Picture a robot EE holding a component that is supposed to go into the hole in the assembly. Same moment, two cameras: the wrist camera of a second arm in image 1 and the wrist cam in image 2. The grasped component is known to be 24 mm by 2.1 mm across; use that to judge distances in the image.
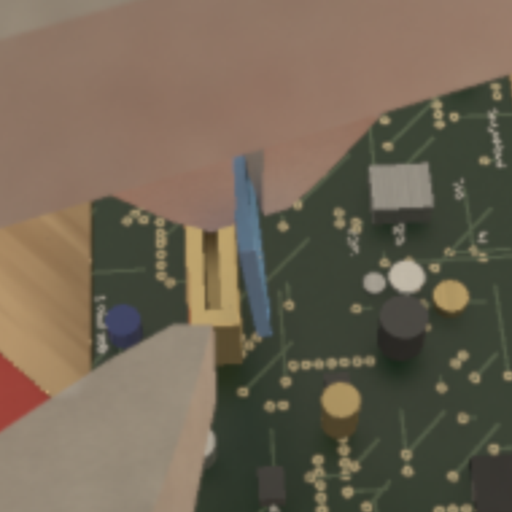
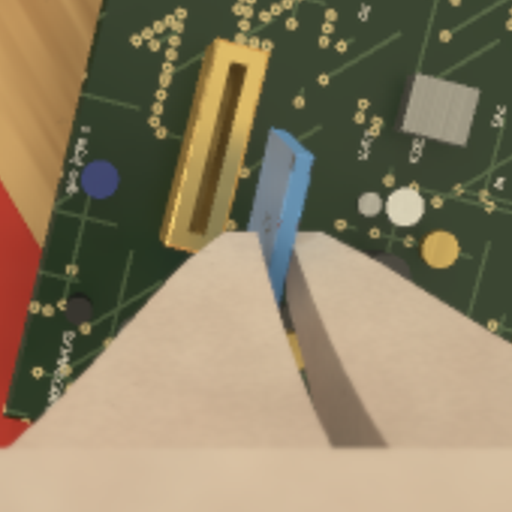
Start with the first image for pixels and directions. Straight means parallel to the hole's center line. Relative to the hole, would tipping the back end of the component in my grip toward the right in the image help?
Yes
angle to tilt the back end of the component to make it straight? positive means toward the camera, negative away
-7°
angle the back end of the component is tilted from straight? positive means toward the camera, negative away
+7°
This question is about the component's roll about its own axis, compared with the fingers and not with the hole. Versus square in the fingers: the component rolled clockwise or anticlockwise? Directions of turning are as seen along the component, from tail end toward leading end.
Clockwise
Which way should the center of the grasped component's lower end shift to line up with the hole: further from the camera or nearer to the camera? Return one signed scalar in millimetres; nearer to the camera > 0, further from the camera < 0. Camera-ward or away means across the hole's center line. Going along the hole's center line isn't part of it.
-7.9
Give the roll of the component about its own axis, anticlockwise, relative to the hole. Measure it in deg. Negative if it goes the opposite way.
3
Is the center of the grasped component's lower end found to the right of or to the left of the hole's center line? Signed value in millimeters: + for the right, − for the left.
6.7
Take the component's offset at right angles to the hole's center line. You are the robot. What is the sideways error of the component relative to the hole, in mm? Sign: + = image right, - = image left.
+6.7 mm
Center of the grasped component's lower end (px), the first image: [256, 261]
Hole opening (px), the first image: [210, 241]
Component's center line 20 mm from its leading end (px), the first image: [245, 204]
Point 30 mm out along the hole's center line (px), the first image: [197, 126]
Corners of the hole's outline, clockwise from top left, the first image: [199, 176], [215, 175], [221, 309], [205, 310]
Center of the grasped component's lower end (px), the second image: [258, 216]
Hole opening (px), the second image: [217, 149]
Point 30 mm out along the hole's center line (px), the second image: [249, 146]
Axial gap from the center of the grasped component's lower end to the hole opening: 6.1 mm
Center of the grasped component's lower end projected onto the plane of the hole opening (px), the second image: [251, 214]
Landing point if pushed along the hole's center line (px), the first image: [257, 281]
